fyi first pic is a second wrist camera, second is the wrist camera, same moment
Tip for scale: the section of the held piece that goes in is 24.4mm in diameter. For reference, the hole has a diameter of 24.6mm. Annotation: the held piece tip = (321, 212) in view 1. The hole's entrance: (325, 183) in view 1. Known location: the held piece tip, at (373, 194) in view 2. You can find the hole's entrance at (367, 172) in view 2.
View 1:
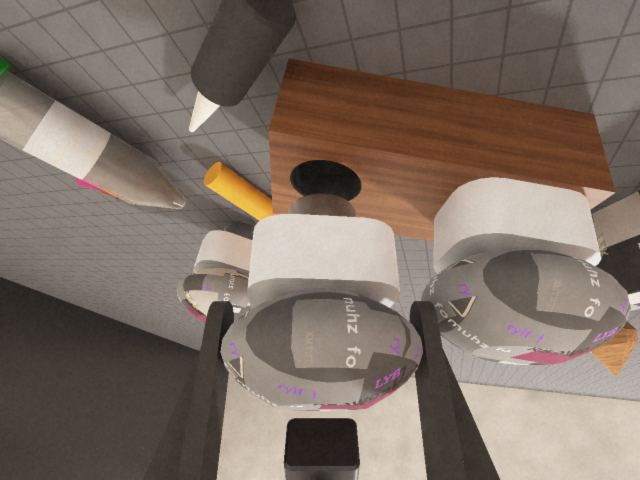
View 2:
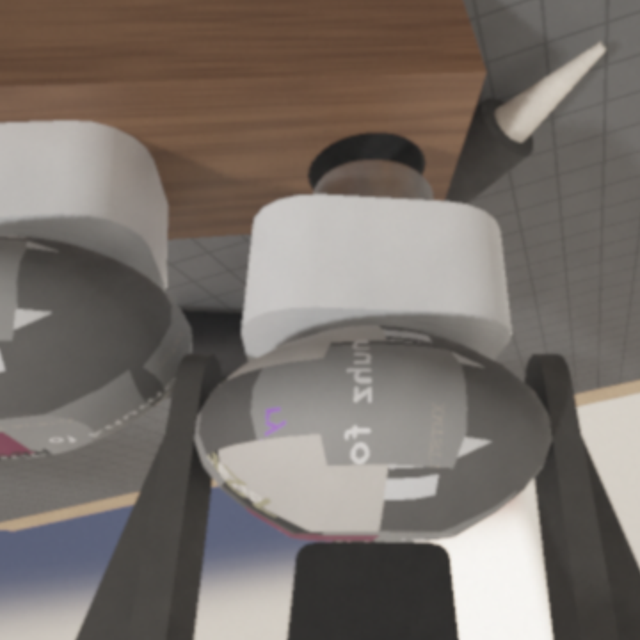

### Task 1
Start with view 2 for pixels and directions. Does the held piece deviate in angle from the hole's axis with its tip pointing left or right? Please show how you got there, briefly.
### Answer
Tip at (373, 194)
50 mm back along its center line: (373, 444)
If it were straight, that would be at (416, 439)
The difference has a component of 43.4 px left
At about 6.03 px/mm, that's 43.4 / 6.03 = 7.2 mm
Its rear end leans asin(7.2 / 50) = 8° that way, so its tip points right
Final answer: right
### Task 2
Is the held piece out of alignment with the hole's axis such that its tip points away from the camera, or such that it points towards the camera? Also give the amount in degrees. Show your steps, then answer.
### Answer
If it were straight, the held piece would be seen about 55° from end-on
It's seen about 56° from end-on
Its rear end leans 56 - 55 = 1° away from the camera, so its tip points towards the camera
Final answer: towards, 1°
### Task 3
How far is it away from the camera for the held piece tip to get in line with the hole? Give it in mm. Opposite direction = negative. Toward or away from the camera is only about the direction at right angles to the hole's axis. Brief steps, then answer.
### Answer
View 2: tip at (373, 194), hole at (367, 172)
View 1: tip at (321, 212), hole at (325, 183)
Let g be the gap along the axis, d the offset away from view 2's camera, and s the offset to the right in view 2
s ≈ 0.5 mm
In view 2 it looks 4.6 mm out along the axis: 0.8 g + 0.61 d = 4.6
In view 1 it looks 10.3 mm out along the axis: 0.81 g - 0.57 d + 0.11 s = 10.3
Solving: g = 9.3 mm, d = -4.7 mm
Final answer: +4.7
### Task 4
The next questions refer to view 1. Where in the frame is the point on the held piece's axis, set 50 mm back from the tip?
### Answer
(321, 355)
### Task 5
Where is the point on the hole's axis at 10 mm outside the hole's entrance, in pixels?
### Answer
(321, 206)
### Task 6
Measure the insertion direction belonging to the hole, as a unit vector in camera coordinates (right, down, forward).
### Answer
[0.14, -0.88, 0.45]
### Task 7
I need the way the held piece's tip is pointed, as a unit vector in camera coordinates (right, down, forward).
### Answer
[0.00, -0.88, 0.48]
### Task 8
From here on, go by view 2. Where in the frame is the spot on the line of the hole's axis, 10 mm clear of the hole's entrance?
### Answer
(373, 209)
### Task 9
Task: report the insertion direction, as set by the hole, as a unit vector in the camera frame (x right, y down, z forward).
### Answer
[-0.14, -0.85, 0.50]
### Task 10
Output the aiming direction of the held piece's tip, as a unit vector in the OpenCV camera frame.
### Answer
[0.00, -0.88, 0.48]
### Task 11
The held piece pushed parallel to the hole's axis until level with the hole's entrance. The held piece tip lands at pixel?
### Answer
(367, 158)
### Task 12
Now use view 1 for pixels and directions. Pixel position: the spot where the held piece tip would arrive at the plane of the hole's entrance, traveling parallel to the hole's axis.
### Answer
(325, 191)
